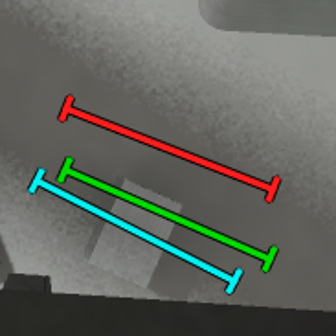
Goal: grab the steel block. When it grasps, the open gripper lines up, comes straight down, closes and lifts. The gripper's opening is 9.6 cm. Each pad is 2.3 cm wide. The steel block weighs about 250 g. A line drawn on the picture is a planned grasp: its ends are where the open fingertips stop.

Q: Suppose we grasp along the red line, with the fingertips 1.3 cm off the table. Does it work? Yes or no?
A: No
